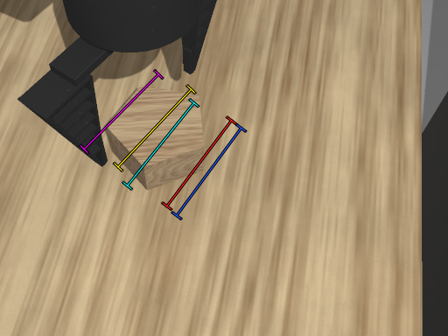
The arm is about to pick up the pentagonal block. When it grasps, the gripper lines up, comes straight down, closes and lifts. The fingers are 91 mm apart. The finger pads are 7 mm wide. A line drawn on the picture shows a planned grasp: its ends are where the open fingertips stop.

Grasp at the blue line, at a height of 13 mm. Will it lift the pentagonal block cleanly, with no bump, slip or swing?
No
